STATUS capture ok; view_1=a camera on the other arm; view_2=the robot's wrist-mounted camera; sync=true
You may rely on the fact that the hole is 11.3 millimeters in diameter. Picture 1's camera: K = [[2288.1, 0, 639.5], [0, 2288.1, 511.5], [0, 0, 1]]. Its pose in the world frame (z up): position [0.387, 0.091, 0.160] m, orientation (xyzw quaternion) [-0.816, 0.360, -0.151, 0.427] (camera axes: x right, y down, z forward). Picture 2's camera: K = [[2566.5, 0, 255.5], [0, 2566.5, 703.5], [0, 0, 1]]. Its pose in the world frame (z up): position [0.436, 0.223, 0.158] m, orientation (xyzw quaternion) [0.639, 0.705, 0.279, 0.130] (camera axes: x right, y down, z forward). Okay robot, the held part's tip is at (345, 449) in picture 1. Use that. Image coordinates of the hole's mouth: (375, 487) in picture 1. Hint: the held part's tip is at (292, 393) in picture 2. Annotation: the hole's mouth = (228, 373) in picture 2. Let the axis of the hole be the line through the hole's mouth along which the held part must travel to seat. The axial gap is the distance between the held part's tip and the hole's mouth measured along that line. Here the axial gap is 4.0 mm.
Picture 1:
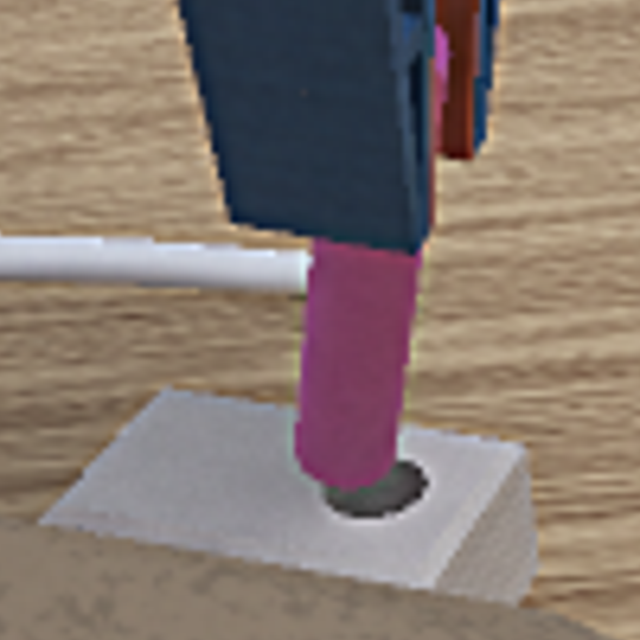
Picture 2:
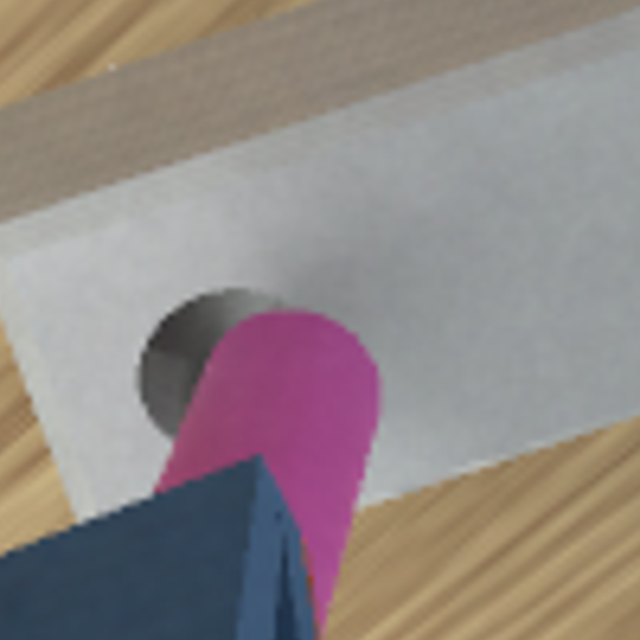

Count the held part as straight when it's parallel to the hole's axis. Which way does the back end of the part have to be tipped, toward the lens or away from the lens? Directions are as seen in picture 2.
Away from the lens

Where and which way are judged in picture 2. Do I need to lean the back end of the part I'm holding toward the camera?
No.
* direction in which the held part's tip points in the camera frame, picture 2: [0.15, -0.51, 0.85]
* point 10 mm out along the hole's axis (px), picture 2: (257, 451)
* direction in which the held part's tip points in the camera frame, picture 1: [-0.17, 0.63, 0.75]
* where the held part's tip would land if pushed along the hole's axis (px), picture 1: (350, 480)
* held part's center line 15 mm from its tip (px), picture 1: (355, 353)
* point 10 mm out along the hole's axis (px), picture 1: (362, 410)
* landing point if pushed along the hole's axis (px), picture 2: (280, 363)
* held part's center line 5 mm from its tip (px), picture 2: (280, 428)

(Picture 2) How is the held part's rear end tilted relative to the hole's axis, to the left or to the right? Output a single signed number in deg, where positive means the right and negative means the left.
-16

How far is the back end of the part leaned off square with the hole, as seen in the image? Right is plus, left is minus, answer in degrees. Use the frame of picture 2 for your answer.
-16°
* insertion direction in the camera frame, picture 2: [-0.17, -0.56, 0.81]

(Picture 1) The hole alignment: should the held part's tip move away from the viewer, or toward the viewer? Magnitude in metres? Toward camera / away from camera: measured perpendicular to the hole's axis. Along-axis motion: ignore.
toward, 0.0021 m

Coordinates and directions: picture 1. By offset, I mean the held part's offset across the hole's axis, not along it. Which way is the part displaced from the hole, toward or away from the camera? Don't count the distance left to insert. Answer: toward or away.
away

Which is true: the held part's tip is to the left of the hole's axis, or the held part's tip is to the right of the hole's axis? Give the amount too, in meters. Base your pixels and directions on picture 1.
left, 0.0025 m

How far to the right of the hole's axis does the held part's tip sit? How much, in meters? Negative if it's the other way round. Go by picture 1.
-0.0025
